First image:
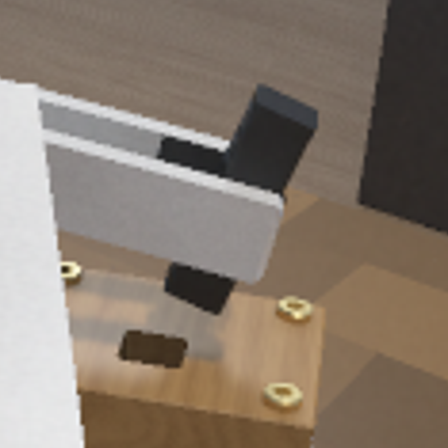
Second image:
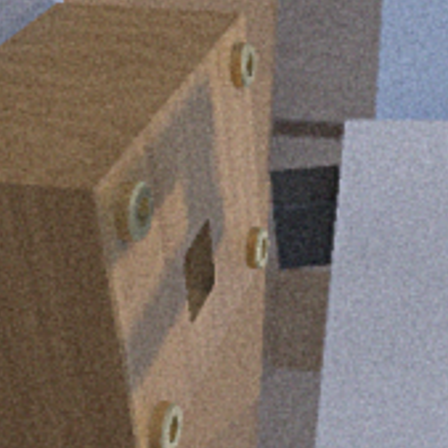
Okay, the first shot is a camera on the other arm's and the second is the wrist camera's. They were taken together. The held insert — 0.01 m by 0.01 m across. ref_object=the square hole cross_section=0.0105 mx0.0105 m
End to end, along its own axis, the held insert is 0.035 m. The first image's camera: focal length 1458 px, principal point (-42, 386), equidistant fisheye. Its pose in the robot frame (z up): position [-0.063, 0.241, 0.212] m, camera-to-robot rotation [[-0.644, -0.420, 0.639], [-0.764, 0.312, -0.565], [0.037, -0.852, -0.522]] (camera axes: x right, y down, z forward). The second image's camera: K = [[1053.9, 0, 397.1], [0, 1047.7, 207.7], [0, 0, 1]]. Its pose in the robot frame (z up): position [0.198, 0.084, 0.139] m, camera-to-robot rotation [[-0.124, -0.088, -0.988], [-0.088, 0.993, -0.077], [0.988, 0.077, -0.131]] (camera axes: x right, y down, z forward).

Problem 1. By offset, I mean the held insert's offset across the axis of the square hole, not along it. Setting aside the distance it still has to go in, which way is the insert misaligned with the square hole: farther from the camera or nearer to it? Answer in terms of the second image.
Farther
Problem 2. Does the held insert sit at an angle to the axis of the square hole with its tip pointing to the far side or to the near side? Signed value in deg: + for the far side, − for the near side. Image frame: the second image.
-14
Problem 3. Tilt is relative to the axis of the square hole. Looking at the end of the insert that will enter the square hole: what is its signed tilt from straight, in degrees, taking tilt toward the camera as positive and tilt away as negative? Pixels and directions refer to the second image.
14°
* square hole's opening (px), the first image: (153, 348)
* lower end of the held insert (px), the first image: (193, 290)
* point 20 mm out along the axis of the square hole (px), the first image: (166, 237)
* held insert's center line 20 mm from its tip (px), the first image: (246, 187)
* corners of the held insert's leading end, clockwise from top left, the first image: (168, 265), (224, 289), (219, 317), (162, 291)
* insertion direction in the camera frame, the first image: [-0.04, 0.85, 0.52]
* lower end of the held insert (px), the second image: (274, 219)
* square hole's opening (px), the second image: (200, 270)
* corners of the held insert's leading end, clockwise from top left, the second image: (269, 167), (273, 207), (279, 273), (274, 231)
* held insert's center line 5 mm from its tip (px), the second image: (313, 216)
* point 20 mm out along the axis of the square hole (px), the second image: (354, 284)
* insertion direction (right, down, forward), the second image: [-0.99, -0.08, 0.13]
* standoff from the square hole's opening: 0.9 cm
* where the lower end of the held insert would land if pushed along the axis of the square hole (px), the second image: (208, 214)
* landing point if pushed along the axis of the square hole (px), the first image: (187, 337)
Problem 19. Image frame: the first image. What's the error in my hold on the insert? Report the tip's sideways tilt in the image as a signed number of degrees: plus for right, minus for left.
-18°
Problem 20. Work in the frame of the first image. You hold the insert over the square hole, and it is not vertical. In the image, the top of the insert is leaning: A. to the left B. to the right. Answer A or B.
B
